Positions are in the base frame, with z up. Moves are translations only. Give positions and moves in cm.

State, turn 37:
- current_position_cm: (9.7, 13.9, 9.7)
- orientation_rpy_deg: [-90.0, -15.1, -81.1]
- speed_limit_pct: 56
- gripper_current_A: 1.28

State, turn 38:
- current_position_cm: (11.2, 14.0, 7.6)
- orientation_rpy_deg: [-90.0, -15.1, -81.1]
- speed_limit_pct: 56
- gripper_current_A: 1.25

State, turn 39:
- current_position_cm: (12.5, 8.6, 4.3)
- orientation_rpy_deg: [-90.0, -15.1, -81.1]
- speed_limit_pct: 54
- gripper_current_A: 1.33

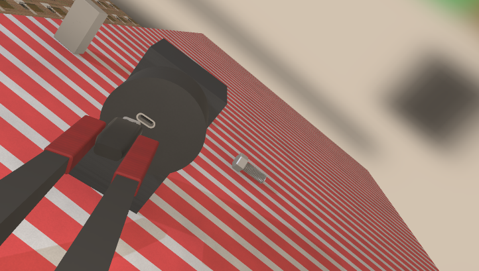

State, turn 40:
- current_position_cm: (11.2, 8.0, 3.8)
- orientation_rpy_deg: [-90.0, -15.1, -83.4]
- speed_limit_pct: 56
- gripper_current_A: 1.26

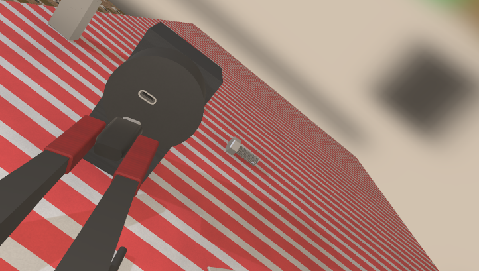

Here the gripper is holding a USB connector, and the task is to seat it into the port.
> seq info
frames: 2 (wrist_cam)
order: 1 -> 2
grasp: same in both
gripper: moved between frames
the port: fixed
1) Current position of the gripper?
(11.2, 8.0, 3.8)
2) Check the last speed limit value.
56%
